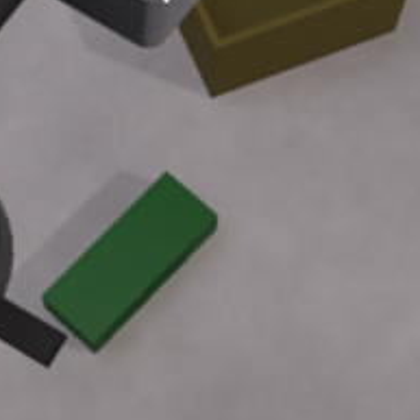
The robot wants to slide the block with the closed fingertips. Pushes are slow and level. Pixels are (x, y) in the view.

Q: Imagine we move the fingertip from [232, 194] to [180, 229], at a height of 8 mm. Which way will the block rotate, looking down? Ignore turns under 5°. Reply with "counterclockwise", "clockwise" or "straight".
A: straight
